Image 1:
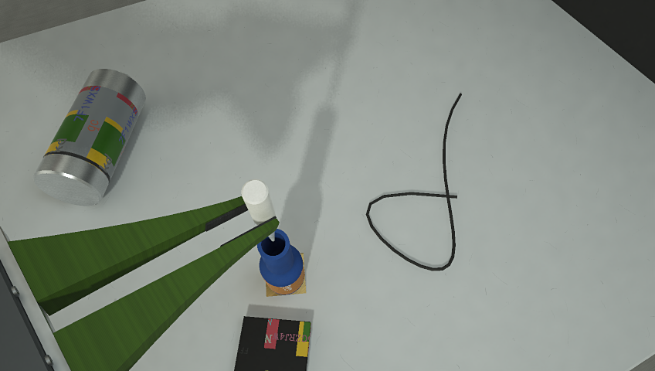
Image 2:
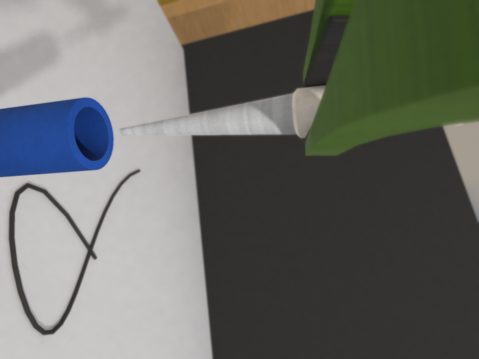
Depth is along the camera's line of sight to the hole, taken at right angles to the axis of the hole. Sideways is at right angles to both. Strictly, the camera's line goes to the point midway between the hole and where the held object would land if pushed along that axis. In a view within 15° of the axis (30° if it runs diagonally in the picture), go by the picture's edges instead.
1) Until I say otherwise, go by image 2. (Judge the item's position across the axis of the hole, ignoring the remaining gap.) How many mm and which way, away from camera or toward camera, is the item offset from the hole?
0.8 mm away from the camera.
